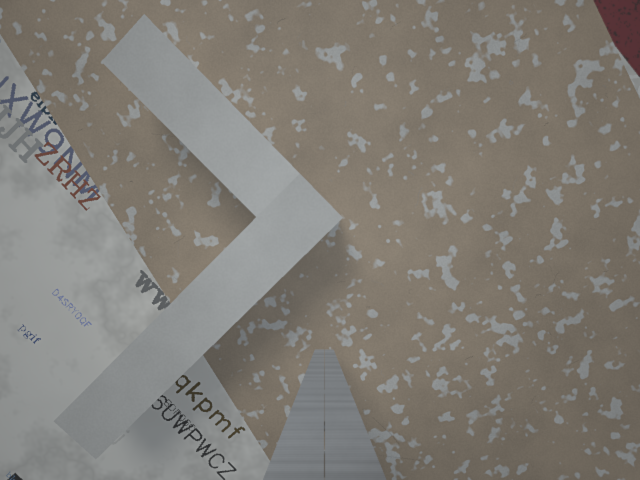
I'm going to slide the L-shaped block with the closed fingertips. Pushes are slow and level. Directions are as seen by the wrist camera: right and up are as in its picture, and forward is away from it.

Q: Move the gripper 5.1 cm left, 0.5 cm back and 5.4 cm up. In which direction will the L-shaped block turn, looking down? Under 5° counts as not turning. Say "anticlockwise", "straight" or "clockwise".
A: straight

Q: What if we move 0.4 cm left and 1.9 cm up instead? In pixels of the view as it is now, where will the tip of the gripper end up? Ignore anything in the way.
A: (315, 316)
